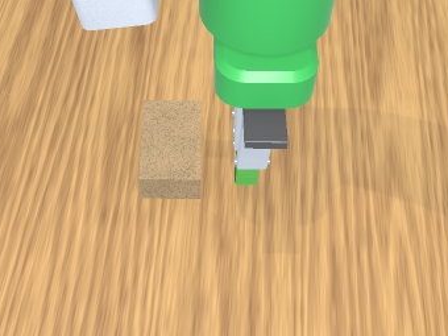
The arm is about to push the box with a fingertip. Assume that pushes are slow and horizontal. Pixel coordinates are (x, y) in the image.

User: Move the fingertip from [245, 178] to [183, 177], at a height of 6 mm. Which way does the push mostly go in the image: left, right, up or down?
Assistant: left

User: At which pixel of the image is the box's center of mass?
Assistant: [171, 148]

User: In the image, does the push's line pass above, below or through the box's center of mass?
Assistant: Below it

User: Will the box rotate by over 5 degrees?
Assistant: Yes.
